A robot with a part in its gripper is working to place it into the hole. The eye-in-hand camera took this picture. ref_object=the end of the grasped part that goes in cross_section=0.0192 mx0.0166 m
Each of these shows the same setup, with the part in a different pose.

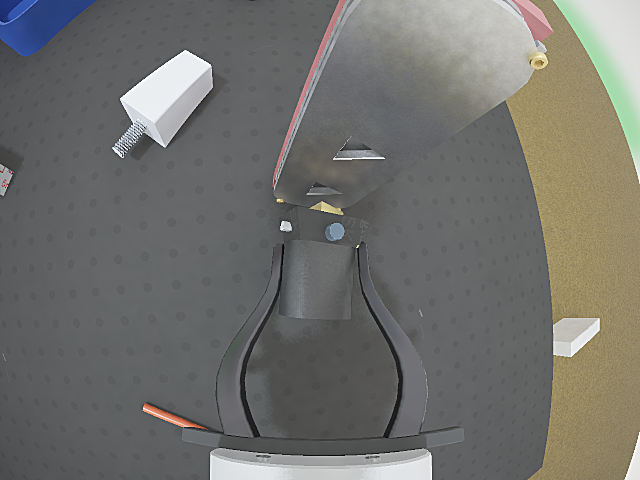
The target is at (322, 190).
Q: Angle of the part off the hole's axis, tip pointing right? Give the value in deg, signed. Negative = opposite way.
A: 0

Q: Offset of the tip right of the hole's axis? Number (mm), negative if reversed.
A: 1.6

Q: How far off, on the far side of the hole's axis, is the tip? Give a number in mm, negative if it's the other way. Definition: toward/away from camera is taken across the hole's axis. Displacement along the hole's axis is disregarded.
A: -5.8

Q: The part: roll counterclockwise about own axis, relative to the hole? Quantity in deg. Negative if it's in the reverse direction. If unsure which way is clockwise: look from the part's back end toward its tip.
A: -10

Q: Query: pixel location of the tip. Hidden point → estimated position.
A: (323, 207)

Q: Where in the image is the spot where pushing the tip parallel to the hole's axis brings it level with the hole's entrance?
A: (325, 186)

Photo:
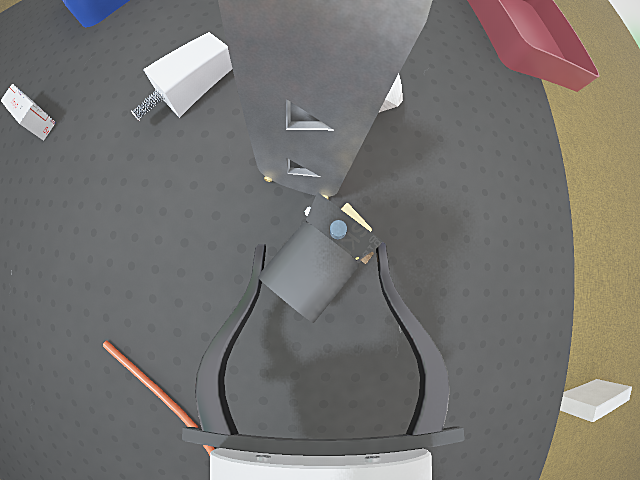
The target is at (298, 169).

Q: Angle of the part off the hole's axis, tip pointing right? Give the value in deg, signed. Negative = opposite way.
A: 22

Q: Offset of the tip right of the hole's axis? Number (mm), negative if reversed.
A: 33.9

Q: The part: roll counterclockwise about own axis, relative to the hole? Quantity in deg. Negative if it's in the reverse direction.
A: 8

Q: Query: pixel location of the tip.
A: (354, 215)

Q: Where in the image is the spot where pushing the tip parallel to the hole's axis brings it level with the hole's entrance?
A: (362, 190)

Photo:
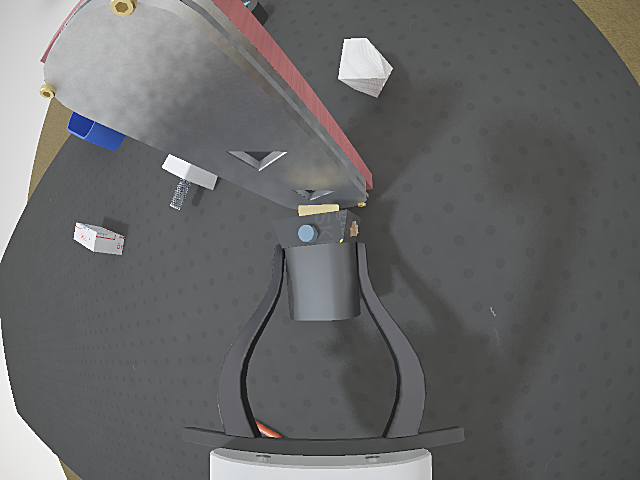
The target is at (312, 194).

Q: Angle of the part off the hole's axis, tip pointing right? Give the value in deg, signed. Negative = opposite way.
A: -3

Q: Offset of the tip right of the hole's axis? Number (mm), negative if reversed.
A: 2.2

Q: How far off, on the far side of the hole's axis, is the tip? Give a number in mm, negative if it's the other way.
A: 0.9

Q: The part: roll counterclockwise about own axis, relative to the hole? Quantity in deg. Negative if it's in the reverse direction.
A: -2

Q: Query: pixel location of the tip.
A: (316, 207)

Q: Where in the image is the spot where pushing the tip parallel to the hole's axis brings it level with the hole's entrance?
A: (316, 194)

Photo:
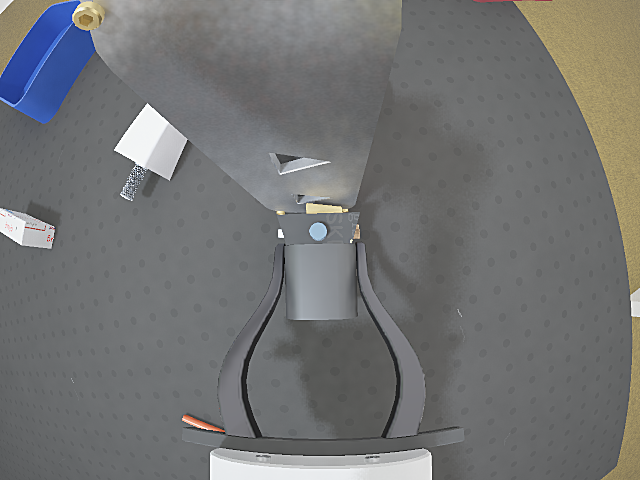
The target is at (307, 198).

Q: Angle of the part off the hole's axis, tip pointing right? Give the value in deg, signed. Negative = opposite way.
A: 0

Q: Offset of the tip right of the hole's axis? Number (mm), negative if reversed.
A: 5.5

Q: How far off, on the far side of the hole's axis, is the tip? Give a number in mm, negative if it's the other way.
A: 5.9

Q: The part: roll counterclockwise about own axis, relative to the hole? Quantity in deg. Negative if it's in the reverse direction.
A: -1

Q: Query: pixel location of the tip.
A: (319, 207)

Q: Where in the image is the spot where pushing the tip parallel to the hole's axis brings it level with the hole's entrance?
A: (319, 201)

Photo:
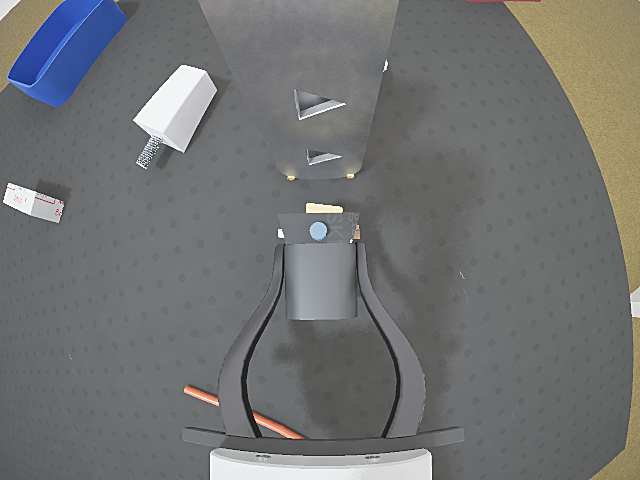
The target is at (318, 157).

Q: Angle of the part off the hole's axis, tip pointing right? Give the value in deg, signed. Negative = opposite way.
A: 0

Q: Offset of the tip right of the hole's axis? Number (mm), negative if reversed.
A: 0.0

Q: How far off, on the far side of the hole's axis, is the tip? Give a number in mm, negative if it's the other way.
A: 0.0

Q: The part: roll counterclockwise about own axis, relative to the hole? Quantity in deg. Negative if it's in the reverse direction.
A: 0

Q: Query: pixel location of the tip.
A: (319, 207)

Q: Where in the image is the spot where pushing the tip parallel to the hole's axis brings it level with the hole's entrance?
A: (318, 157)

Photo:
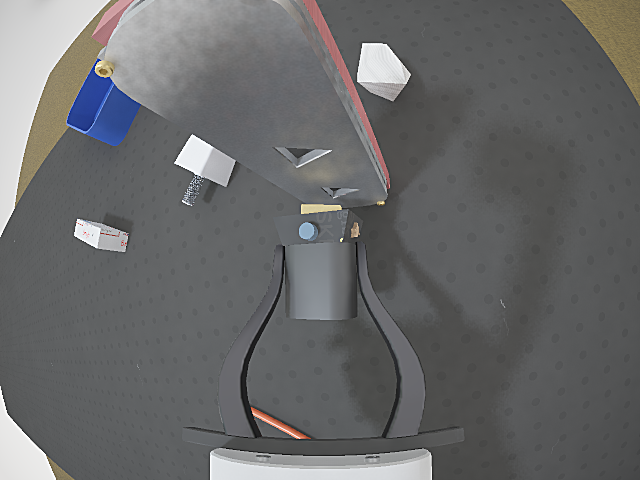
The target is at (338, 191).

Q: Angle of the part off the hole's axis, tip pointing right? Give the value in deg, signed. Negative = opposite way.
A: 0

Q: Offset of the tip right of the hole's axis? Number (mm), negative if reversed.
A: -9.4

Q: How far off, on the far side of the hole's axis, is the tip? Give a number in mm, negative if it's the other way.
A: -3.4

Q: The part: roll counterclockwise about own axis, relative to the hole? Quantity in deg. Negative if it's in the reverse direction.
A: 2

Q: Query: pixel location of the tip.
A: (319, 207)

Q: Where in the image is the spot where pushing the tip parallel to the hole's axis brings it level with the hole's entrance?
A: (319, 190)

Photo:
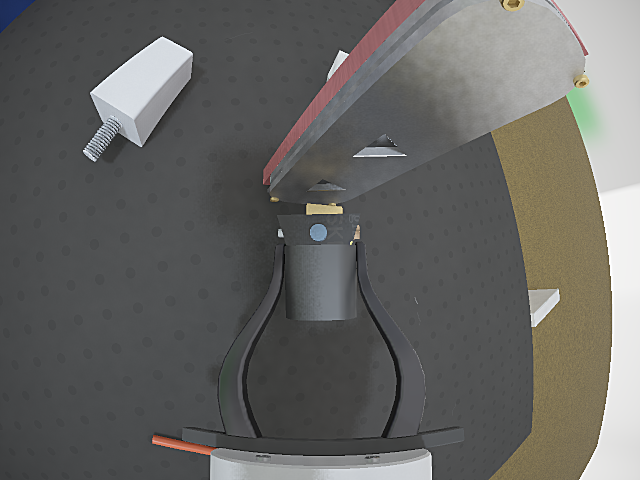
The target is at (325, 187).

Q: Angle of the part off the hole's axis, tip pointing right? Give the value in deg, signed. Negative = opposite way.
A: 0

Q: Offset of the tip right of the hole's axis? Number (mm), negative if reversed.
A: -2.8

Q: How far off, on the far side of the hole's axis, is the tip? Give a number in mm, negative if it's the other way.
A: -0.5

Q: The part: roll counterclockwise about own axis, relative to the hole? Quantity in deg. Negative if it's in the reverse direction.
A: 27

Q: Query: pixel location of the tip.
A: (319, 207)

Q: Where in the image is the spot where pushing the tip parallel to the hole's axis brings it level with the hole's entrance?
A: (319, 186)

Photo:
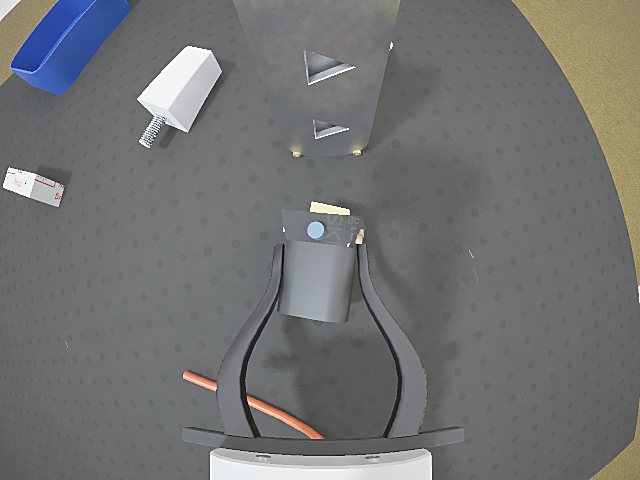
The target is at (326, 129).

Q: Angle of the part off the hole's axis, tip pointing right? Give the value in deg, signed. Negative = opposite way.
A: 9

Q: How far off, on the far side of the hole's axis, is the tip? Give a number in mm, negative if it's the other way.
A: 6.4

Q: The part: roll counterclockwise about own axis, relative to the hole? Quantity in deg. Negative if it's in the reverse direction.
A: 11

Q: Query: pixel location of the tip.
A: (327, 207)

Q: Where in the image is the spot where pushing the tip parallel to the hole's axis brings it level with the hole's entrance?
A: (326, 135)
